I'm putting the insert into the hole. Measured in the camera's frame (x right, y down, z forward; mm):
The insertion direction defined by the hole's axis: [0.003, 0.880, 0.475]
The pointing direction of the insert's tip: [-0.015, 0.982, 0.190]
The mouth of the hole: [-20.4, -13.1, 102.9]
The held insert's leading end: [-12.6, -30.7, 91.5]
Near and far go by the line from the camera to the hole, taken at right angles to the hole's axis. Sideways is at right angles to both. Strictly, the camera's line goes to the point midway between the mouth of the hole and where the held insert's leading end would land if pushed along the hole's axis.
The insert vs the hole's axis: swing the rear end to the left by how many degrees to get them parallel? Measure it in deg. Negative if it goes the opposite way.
4

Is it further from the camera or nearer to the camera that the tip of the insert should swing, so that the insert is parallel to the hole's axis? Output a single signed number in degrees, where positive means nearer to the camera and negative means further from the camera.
-17

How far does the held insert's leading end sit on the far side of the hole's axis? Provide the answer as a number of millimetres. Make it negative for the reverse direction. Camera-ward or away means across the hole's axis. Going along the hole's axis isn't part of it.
-3

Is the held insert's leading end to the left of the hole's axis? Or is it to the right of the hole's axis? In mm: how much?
Right, 7 mm
